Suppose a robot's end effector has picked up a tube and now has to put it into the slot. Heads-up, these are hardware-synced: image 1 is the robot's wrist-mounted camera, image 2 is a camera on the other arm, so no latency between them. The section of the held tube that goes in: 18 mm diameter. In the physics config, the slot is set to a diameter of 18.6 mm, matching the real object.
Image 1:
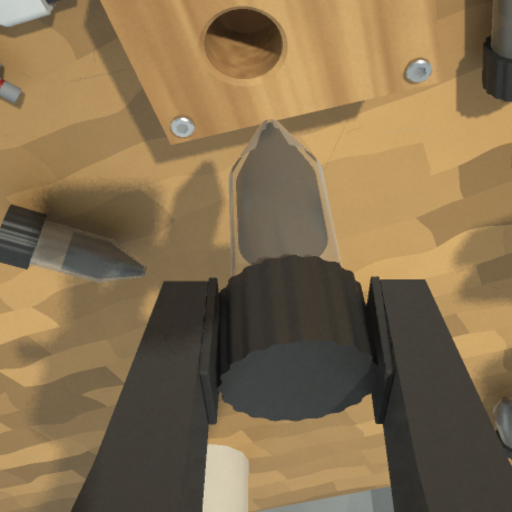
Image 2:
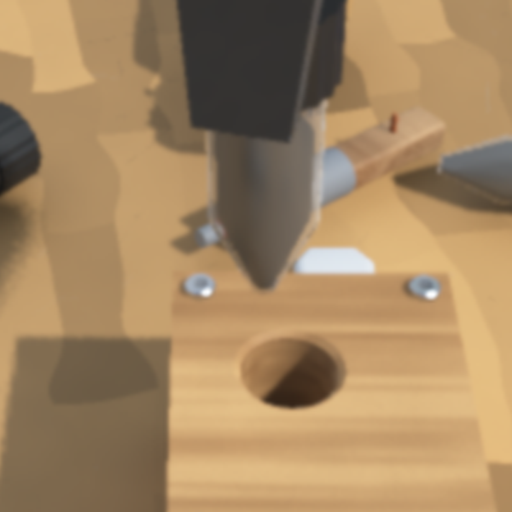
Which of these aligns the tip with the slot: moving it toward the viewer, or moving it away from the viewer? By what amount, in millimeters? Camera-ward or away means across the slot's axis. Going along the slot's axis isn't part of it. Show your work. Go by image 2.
Image 2: tip at (263, 284), slot at (289, 368)
Image 1: tip at (270, 127), slot at (243, 48)
Let g be the gap along the axis, d the offset away from image 2's camera, and s the offset to the right in image 2
s ≈ -5.8 mm
In image 2 it looks 13.9 mm out along the axis: 0.7 g + 0.71 d + 0.01 s = 13.9
In image 1 it looks 6.2 mm across the axis (right is positive): -0.97 d - 0.23 s = 6.2
Solving: g = 25.0 mm, d = -5.0 mm
Answer: away, 5.0 mm
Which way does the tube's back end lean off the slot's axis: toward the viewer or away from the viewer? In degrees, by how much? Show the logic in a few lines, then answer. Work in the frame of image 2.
If it were straight, the tube would be seen about 48° from end-on
It's seen about 45° from end-on
Its back end leans 48 - 45 = 3° toward the viewer, so its tip points away from the viewer
Answer: toward, 3°
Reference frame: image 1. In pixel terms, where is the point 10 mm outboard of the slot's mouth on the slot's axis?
(242, 70)
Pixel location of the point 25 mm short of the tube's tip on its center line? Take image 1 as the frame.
(280, 214)
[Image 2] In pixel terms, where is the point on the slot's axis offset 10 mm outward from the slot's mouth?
(293, 329)
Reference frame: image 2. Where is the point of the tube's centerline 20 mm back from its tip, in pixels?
(264, 195)
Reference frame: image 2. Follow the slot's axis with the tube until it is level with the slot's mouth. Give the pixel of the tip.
(257, 384)
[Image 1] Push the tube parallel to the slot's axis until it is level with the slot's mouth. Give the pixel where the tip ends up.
(268, 66)
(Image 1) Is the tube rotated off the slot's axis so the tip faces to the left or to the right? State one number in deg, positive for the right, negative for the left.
-3
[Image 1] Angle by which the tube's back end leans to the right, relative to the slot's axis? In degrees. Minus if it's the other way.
+3
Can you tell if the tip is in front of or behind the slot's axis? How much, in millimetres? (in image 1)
behind, 4.8 mm
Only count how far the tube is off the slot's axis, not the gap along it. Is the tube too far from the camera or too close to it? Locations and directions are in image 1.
Too far from the camera, by 4.8 mm.
